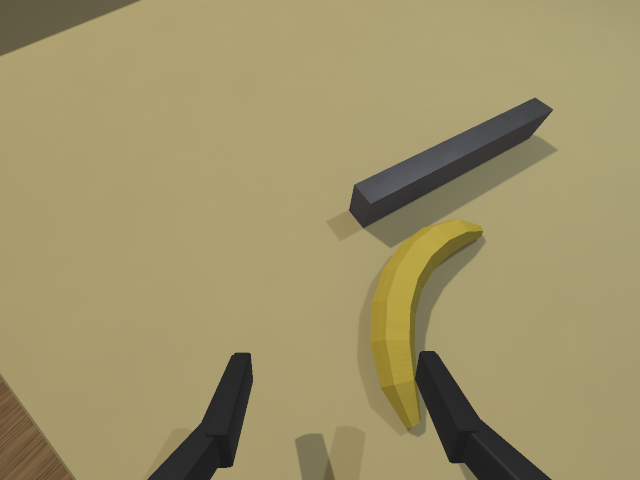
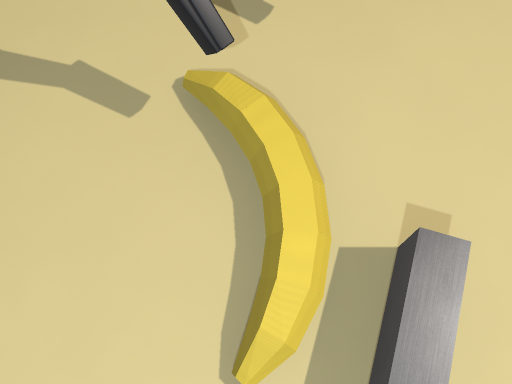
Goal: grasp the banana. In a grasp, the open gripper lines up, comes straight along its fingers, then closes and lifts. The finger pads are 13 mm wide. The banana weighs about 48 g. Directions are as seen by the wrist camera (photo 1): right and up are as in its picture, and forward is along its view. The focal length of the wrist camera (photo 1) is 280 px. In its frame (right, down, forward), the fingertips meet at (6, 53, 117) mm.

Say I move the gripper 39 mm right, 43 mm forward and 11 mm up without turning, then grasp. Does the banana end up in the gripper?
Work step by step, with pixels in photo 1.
Open fingertips: (339, 312) and (459, 311)
Their height above the table: 16 mm
Way in: clear.
The fingers overlap it by 17 mm from their tips.
Width at the pads: 25 mm
Once gripped, the pads press on it about 10° from head-on.
Weight: about 48 g
Center of mass: (414, 286)
The pads can hold that.
Answer: Yes.
